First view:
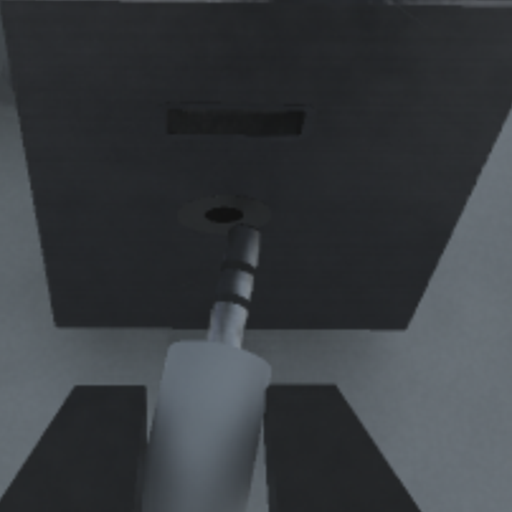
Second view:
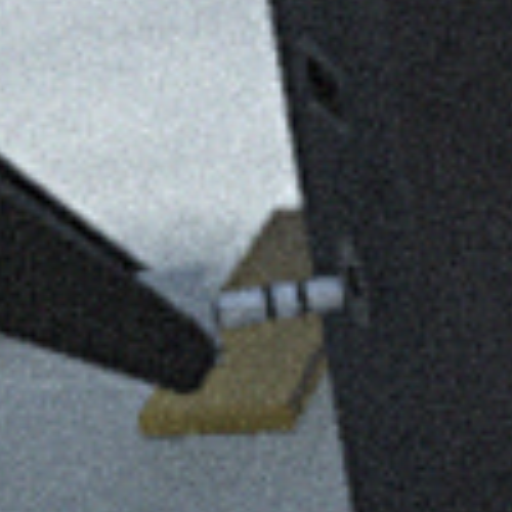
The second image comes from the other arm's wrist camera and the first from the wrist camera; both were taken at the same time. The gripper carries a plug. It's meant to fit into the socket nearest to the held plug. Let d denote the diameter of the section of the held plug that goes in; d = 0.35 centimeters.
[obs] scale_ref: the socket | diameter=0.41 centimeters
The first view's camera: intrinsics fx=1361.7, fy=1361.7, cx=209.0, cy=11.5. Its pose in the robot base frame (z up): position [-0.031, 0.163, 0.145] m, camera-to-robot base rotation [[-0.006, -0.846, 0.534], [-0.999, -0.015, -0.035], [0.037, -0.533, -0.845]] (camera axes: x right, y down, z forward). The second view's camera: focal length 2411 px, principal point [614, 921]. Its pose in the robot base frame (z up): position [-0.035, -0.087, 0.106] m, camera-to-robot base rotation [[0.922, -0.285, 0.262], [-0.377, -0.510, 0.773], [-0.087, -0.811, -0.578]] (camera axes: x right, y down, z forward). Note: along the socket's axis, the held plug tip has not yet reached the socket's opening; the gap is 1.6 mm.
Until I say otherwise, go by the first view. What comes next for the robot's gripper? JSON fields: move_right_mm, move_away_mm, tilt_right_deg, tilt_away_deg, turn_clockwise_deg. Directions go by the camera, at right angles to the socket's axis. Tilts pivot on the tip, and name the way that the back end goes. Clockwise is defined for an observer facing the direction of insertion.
{"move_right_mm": -2.3, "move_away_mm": 0.0, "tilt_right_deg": 12, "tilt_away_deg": 0, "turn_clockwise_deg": 0}

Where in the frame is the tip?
[246, 228]

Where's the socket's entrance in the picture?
[224, 214]

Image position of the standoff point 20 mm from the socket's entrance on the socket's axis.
[226, 408]

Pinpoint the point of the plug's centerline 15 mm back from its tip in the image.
[217, 370]

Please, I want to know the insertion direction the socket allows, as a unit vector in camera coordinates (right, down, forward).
[-0.01, -0.85, 0.53]

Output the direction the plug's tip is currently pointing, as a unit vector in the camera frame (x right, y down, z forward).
[0.20, -0.83, 0.52]

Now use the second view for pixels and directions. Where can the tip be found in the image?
[346, 290]

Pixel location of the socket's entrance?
[354, 282]

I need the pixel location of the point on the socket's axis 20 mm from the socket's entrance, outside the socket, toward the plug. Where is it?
[172, 323]

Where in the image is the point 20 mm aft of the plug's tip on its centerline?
[158, 321]

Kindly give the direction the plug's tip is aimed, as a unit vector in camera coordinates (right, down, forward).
[0.98, -0.18, 0.09]

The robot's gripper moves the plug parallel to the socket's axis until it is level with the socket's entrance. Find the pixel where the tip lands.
[360, 287]

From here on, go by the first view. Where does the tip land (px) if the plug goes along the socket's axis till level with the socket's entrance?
[246, 214]

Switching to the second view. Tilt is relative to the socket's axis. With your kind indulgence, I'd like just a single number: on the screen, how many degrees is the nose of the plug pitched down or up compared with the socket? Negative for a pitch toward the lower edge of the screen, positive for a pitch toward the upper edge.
-3°

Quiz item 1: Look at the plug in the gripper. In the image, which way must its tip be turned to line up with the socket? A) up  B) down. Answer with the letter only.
A
